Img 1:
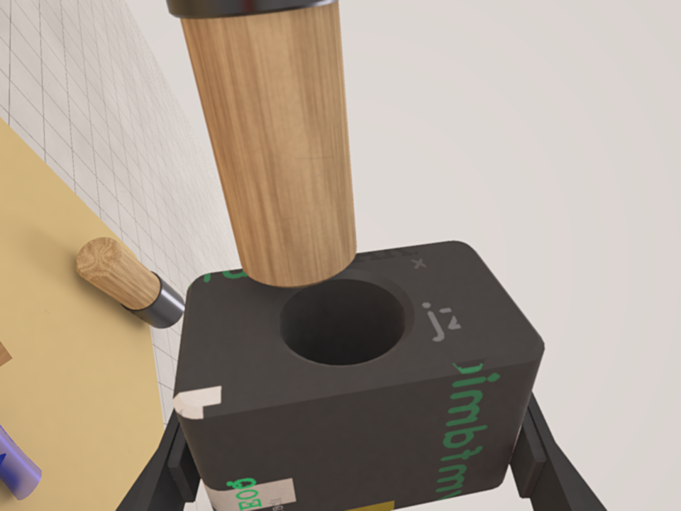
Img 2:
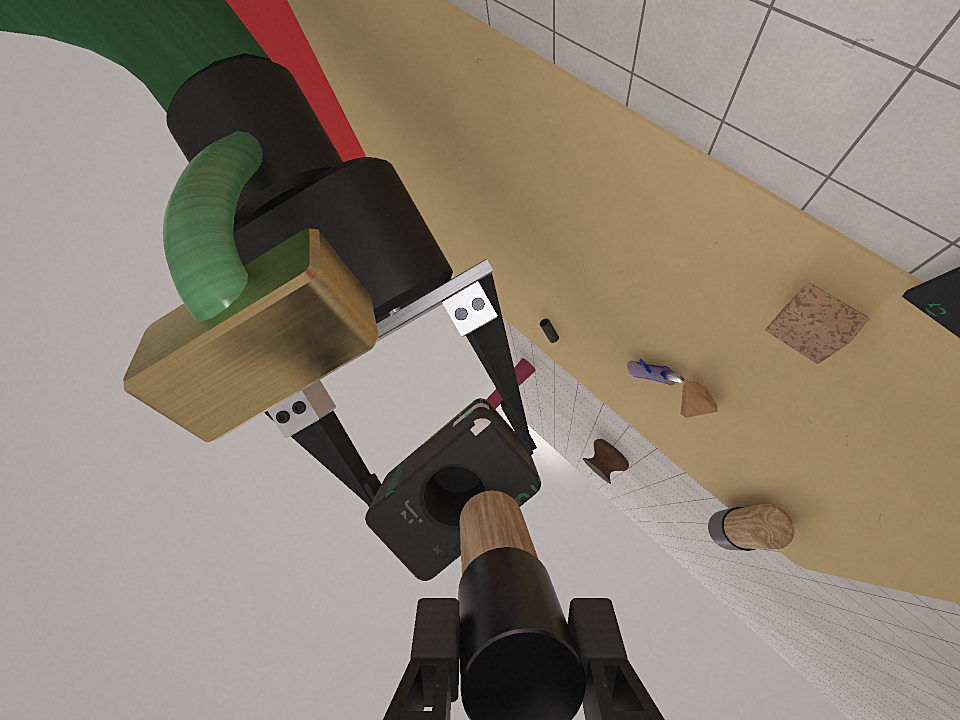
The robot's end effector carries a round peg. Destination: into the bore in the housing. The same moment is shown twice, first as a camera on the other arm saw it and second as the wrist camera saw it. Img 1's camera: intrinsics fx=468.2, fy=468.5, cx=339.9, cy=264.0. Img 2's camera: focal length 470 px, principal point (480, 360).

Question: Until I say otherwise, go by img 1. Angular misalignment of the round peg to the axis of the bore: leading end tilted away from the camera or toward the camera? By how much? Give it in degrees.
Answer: Toward, 1°
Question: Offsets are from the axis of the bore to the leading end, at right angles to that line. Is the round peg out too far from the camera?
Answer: Yes
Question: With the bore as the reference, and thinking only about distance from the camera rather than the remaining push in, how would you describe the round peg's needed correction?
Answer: Closer to the camera
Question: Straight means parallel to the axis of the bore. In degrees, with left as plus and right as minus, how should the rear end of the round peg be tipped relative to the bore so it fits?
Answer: -3°
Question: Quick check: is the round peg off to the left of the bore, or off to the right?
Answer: It's off to the left.
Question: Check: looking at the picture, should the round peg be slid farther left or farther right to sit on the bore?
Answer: Farther right
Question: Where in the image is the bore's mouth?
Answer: (341, 311)
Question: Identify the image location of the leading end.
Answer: (300, 258)
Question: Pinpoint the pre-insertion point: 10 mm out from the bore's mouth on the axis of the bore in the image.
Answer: (339, 268)
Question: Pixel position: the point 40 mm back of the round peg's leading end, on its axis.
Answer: (266, 51)
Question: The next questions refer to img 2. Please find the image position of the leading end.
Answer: (490, 518)
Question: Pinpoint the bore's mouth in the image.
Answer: (454, 498)
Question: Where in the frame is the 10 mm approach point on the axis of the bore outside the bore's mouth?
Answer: (453, 509)
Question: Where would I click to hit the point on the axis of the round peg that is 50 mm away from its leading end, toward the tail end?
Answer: (506, 598)
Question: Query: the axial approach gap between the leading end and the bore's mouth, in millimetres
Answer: 3.3 mm
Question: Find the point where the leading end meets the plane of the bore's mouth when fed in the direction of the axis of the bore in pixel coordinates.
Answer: (490, 515)
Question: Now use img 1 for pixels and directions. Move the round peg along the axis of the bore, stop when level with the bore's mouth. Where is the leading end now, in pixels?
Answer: (301, 271)
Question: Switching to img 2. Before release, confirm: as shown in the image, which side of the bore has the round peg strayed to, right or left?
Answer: Right
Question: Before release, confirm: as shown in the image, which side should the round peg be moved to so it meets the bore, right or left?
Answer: Left
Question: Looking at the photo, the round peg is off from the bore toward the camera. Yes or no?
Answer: No
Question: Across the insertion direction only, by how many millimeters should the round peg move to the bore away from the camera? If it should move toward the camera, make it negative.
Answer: -6.8 mm
